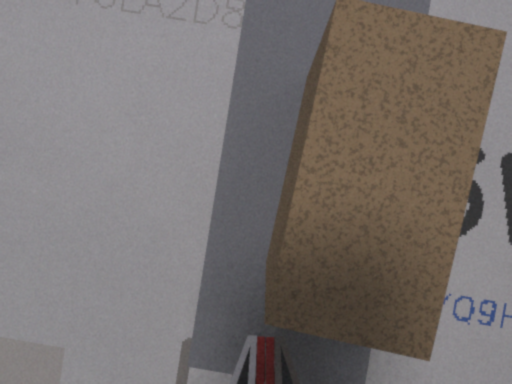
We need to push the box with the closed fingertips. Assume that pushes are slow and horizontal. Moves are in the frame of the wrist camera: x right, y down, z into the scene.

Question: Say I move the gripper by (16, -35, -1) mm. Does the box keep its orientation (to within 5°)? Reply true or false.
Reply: true

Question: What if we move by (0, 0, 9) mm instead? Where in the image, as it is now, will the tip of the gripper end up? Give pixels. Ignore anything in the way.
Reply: (263, 342)
